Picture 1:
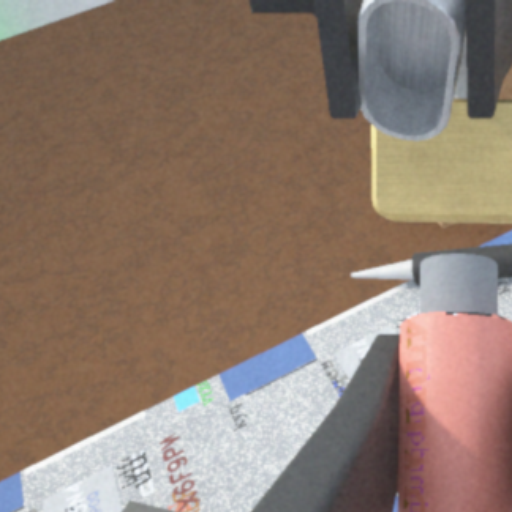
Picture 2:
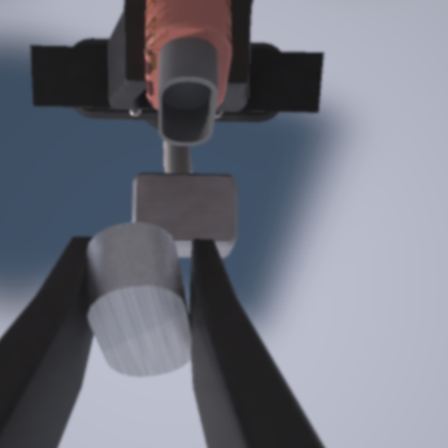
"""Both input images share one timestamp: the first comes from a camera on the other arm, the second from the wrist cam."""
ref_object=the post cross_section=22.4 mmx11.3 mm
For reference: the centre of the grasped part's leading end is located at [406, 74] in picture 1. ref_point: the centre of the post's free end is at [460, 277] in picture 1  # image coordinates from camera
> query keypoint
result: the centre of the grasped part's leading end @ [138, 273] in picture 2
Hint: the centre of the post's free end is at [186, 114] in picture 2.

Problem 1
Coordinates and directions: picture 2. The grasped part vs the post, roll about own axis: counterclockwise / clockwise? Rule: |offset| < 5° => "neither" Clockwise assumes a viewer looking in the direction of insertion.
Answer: Counterclockwise
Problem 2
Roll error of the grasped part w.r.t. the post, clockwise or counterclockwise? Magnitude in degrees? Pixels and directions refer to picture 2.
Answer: 8.2° counterclockwise
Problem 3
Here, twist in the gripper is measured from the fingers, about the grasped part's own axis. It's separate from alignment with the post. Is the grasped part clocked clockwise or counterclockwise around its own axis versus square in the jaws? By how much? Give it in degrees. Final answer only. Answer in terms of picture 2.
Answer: 9.4° counterclockwise
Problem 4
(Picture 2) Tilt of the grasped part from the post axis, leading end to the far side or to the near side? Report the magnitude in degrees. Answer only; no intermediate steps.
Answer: 21.0° to the far side
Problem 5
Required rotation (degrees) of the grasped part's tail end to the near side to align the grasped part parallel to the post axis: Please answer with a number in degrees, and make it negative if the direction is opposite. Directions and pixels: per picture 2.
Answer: -21.0
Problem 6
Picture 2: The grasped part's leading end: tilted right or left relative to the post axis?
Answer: Left
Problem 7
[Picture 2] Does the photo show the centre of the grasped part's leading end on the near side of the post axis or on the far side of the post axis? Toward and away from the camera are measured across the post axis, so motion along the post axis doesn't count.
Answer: Far side
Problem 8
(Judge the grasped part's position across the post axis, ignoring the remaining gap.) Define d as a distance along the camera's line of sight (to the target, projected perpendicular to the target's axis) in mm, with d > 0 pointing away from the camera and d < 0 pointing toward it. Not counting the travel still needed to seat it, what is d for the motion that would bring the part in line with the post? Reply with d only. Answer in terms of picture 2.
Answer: -3
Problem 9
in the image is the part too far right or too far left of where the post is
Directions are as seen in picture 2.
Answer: too far left
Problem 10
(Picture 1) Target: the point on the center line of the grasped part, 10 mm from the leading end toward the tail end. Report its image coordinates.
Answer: [416, 35]
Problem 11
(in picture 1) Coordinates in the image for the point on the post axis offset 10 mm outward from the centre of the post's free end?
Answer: [460, 216]
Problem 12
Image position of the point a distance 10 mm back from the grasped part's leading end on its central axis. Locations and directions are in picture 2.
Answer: [142, 317]
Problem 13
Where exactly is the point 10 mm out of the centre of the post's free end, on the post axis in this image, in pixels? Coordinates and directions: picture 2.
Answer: [186, 159]
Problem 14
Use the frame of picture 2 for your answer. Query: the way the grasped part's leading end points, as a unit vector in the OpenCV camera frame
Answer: [-0.11, -0.77, 0.63]
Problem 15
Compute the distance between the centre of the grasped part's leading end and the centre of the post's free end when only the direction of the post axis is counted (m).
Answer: 0.033
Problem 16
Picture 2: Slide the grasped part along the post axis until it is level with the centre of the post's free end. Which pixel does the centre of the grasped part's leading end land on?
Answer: [143, 121]
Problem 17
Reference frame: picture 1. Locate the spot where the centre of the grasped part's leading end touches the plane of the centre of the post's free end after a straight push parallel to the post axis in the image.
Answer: [402, 272]
